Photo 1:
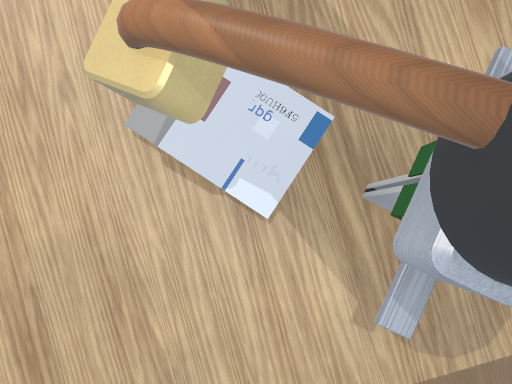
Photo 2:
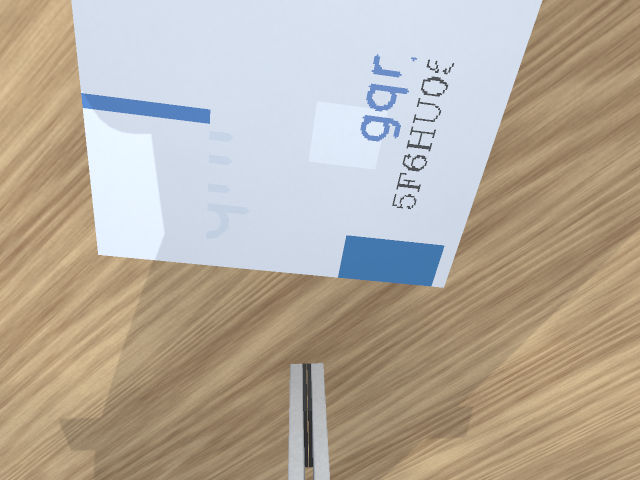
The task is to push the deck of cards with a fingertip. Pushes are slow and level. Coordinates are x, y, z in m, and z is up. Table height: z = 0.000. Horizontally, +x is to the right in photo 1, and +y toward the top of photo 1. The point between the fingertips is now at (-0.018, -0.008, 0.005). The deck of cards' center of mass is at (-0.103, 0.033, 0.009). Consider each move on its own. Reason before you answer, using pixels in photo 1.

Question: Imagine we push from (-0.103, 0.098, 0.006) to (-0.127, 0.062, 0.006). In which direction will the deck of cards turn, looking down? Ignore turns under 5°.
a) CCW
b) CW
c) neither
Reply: Center of mass: (230, 124)
Path: (230, 11) to (188, 74)
Looking along the push, its line passes 0.036 m right of the center of mass.
Pushing on the right turns it counterclockwise.
Answer: a

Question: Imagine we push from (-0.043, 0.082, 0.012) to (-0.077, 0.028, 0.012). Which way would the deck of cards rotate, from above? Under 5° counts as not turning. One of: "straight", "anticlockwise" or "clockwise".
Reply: Center of mass: (230, 124)
Path: (339, 35) to (276, 131)
Looking along the push, its line passes 0.024 m left of the center of mass.
Pushing on the left turns it clockwise.
Answer: clockwise

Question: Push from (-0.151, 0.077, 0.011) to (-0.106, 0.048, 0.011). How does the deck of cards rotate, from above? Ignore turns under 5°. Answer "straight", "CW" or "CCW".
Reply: Center of mass: (230, 124)
Path: (142, 43) to (224, 96)
Looking along the push, its line passes 0.011 m left of the center of mass.
Pushing on the left turns it clockwise.
Answer: CW
